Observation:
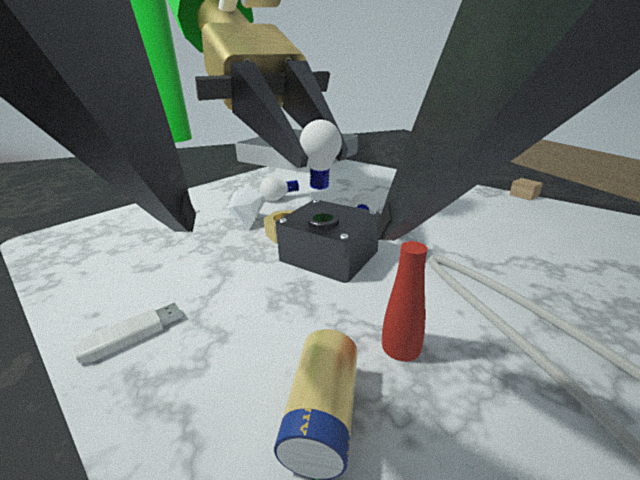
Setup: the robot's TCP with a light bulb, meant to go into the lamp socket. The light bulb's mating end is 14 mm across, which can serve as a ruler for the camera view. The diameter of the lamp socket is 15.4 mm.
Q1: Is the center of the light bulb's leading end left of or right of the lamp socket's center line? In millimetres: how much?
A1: 2.4 mm left
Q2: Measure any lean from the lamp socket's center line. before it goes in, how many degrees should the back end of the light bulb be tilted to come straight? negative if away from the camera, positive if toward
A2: -5°
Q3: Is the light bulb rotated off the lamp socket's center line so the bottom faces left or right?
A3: left
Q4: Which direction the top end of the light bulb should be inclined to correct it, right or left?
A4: It should be inclined to the left.
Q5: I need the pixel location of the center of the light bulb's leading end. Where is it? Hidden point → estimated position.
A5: (319, 186)
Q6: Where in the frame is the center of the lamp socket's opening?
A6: (323, 217)
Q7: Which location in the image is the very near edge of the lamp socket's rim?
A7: (323, 222)
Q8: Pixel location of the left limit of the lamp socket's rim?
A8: (312, 217)
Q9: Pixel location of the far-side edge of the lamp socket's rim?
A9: (323, 213)
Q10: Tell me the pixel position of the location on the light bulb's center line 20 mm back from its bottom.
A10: (320, 157)
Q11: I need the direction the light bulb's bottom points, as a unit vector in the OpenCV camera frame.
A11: [-0.03, 0.84, 0.55]
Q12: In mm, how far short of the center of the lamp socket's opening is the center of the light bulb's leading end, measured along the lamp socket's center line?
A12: 22.7 mm
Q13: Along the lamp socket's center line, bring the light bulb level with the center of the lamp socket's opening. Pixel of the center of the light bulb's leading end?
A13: (319, 216)
